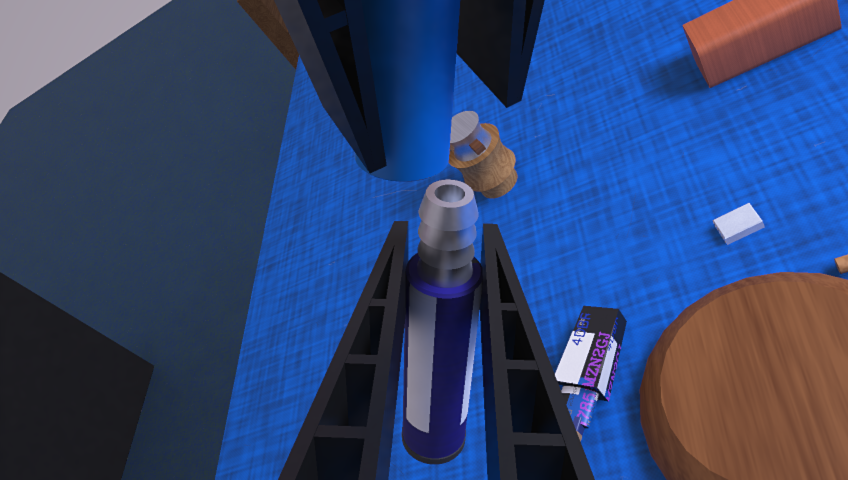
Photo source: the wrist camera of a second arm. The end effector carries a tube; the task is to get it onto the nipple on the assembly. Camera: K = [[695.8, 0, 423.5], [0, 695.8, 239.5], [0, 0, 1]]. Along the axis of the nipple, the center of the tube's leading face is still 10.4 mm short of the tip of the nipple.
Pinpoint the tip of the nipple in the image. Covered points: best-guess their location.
[449, 193]
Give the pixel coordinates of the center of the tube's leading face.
[401, 158]
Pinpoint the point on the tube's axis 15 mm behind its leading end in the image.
[404, 72]
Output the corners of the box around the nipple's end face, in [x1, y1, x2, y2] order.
[425, 179, 473, 207]
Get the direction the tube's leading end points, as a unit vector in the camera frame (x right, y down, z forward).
[-0.04, 0.81, 0.58]
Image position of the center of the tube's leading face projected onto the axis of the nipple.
[453, 143]
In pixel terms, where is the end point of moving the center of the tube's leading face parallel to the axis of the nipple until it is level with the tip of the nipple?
[401, 208]
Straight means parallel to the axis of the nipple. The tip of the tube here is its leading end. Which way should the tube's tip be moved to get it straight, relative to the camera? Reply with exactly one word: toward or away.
away
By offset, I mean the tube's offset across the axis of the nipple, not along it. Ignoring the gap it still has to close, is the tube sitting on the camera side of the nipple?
Yes
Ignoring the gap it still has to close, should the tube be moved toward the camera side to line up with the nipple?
No
